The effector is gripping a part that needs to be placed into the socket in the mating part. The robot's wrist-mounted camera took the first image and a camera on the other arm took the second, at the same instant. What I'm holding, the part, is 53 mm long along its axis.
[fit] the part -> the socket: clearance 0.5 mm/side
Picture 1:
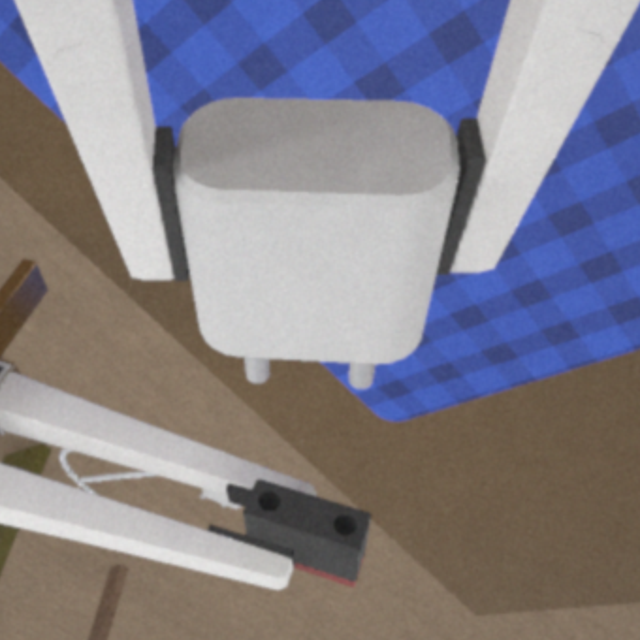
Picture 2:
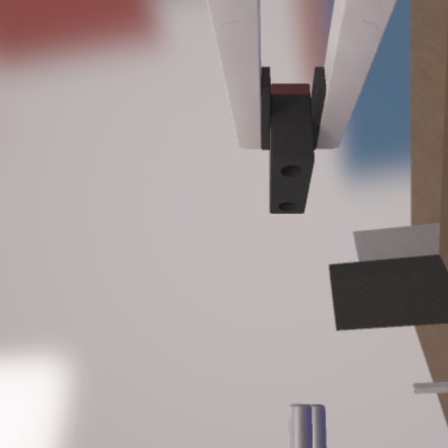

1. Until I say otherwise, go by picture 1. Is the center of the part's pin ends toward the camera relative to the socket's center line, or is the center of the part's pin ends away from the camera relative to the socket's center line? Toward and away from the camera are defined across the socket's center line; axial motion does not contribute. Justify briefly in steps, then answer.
Picture 1: leading end at [309, 377], socket at [306, 512]
Picture 2: leading end at [308, 404], socket at [289, 190]
Let g be the gap along the axis, d the offset away from picture 1's camera, and s the offset to the right in picture 1
s ≈ 0.2 mm
In picture 1 it looks 24.7 mm out along the axis: 0.44 g + 0.9 d = 24.7
In picture 2 it looks 44.2 mm out along the axis: 0.87 g - 0.12 d + 0.47 s = 44.2
Solving: g = 51.0 mm, d = 2.5 mm
=> Away
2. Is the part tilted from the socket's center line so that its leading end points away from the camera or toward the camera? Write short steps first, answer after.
Leading end at [309, 377]
50 mm back along its center line: [314, 160]
If it were straight, that would be at [311, 150]
The difference has a component of 9.3 px toward the camera
At about 4.88 px/mm, that's 9.3 / 4.88 = 1.9 mm
Its tail end leans asin(1.9 / 50) = 2° that way, so its leading end points away from the camera
=> Away
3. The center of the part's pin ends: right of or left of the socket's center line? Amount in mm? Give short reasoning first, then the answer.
Leading end at [309, 377], socket at [306, 512]
Gap along the axis ≈ 50.9 mm
Pushed straight in, it lands at [307, 503]
Its miss has a component of 1.0 px right
Scale that way ≈ 4.18 px/mm
Offset = 1.0 / 4.18 = 0.2 mm
=> 0.2 mm right
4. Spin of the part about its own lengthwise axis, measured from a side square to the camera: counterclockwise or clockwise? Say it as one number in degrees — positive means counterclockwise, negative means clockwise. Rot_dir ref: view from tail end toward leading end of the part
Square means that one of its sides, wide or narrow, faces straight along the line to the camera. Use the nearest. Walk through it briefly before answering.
Across its leading end, its midline runs from [246, 374] to [372, 381]
Square to the camera, that would run from [246, 376] to [372, 379]
So it's rolled about 2° clockwise
=> -2
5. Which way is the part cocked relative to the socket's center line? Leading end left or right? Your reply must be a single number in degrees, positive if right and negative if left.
0
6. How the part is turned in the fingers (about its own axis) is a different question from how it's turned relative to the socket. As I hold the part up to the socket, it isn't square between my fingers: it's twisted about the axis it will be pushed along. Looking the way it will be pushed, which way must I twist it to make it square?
Counterclockwise
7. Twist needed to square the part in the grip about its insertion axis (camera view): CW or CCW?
CCW
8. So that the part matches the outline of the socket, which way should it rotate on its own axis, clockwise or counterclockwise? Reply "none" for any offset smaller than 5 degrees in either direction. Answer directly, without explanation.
Clockwise
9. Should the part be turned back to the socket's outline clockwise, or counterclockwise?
clockwise
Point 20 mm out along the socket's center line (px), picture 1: [307, 471]
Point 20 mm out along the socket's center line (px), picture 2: [291, 262]
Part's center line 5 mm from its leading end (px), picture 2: [309, 431]
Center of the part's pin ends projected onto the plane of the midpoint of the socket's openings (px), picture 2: [299, 189]
